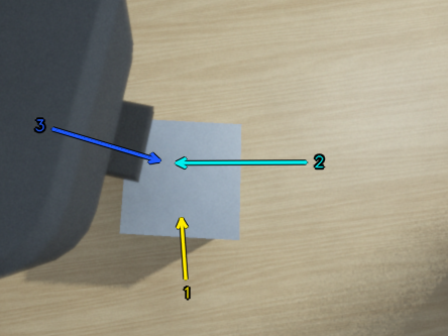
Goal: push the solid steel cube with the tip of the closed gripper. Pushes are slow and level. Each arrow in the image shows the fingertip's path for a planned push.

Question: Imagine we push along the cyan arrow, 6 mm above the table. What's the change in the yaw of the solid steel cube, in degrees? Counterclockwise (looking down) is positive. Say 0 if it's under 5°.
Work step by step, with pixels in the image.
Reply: The push goes from (305, 162) to (177, 163).
In the image, it goes mostly left.
The center of mass is at (179, 183). Projected to the push's height, it's at (177, 187).
The push's line passes above the center of mass.
Pushing left, above the center of mass, turns it counterclockwise.
Answer: 22
